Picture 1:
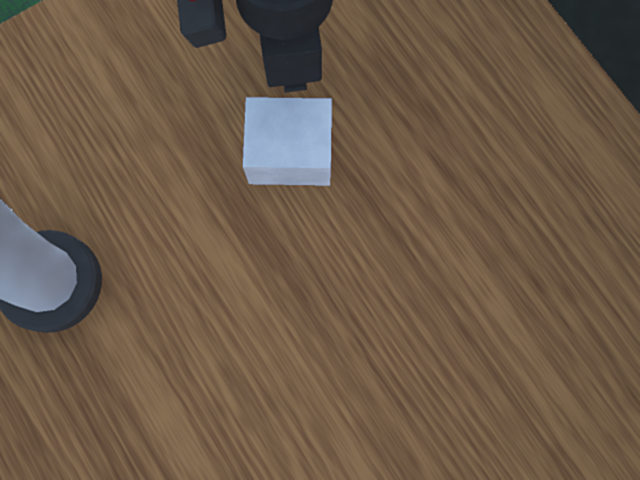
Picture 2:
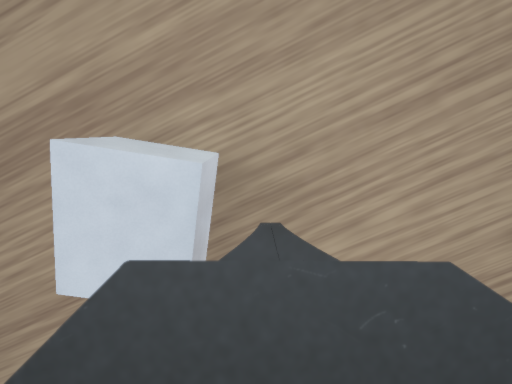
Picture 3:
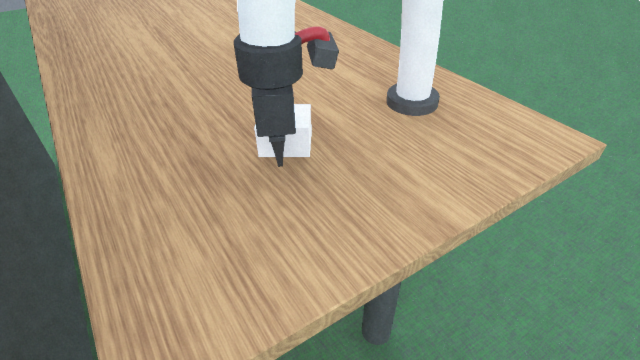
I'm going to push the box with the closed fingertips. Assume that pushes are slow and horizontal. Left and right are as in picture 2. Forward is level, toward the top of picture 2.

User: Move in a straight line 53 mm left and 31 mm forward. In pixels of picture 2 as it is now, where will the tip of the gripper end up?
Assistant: (179, 178)

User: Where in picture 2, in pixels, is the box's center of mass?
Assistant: (147, 214)

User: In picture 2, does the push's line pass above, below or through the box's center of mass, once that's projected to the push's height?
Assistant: Above it

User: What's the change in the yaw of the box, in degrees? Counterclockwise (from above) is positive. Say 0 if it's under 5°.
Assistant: 29
